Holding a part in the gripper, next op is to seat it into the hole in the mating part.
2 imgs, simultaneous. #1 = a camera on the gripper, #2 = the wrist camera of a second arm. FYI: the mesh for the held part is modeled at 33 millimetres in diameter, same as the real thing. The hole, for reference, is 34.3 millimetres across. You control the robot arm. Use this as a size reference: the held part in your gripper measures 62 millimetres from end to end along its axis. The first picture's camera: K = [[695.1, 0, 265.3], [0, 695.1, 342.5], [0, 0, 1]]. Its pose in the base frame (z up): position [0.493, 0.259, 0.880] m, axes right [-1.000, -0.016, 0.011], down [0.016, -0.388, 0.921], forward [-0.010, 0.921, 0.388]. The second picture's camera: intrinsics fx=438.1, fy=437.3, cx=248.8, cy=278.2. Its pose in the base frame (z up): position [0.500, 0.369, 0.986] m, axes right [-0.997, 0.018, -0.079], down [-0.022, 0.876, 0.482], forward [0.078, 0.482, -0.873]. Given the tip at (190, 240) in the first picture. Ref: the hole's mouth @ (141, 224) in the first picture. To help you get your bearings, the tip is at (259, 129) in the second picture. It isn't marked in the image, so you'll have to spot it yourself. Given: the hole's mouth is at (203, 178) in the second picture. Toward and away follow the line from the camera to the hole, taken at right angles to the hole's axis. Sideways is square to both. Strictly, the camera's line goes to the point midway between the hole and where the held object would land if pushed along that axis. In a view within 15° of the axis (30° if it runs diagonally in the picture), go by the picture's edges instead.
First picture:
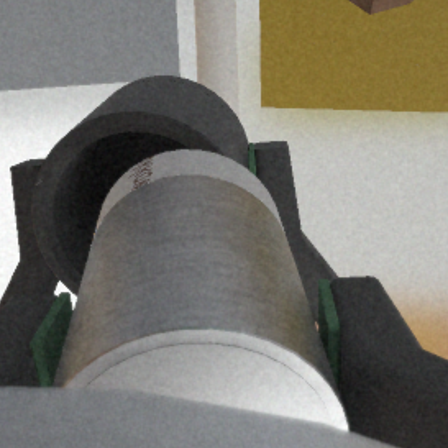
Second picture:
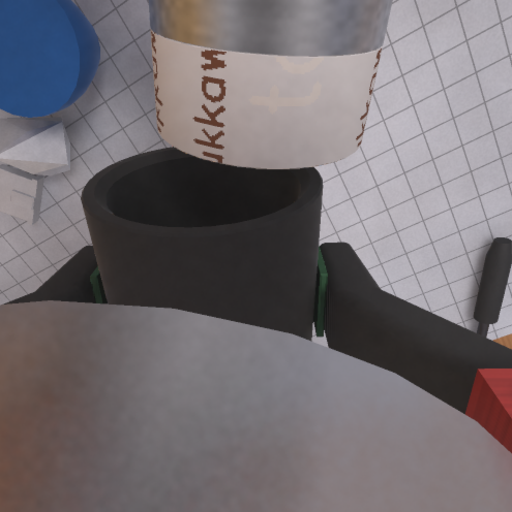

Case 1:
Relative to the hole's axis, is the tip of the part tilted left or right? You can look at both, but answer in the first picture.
Left
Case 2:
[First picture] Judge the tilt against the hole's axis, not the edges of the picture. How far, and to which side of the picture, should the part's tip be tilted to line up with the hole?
6° to the right
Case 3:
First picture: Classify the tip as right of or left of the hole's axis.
Right
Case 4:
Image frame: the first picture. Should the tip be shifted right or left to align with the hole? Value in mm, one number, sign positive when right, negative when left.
-9.4
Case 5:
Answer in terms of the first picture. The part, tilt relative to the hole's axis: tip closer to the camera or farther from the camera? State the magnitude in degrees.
1° closer
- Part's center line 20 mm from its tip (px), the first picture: (192, 289)
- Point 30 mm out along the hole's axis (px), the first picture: (114, 287)
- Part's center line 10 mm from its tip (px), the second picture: (264, 62)
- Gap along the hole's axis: 8.5 mm
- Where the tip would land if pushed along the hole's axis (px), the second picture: (260, 179)
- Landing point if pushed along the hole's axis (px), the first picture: (194, 224)
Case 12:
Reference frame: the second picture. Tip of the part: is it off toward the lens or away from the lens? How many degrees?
Away from the lens, 4°
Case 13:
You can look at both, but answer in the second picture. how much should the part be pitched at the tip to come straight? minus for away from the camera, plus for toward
+4°
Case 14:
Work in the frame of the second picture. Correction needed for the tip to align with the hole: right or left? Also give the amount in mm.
10.0 mm left
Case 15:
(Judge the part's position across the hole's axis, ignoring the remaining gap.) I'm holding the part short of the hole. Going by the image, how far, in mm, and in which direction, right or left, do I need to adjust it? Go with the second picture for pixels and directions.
10.0 mm, left
